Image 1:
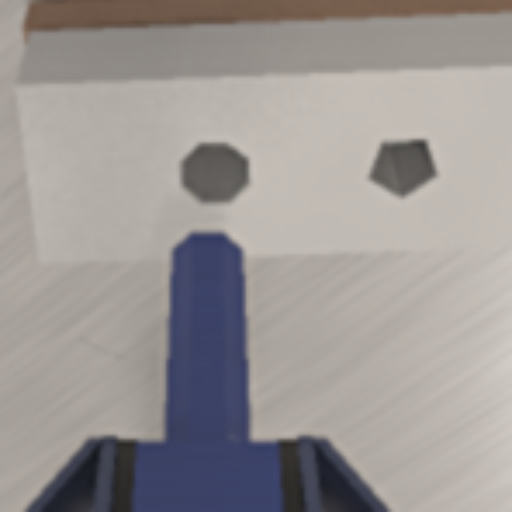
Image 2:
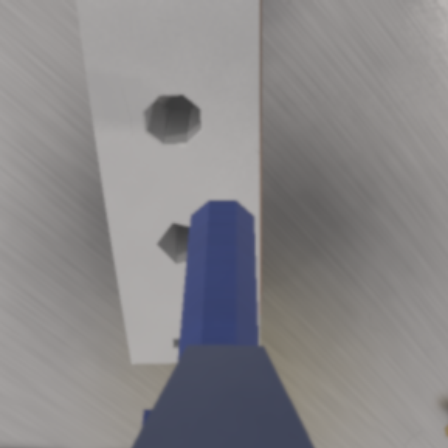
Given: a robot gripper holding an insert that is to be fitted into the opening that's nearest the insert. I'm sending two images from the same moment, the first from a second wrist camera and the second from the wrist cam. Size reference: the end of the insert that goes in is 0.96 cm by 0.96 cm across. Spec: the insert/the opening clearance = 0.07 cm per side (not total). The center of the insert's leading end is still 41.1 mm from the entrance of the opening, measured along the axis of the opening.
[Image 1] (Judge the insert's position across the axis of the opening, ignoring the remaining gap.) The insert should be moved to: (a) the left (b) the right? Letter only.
b

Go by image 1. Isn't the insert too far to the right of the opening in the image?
No

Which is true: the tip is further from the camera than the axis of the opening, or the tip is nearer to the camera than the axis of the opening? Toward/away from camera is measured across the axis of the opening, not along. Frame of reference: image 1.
Nearer
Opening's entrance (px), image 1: (215, 174)
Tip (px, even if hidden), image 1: (207, 260)
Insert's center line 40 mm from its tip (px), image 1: (207, 463)
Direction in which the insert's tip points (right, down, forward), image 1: [0.00, -0.56, 0.83]
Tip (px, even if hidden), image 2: (222, 225)
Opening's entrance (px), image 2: (173, 120)
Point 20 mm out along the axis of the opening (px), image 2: (165, 166)
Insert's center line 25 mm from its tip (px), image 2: (219, 333)
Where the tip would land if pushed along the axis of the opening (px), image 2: (225, 115)
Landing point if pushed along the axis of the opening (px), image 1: (207, 116)
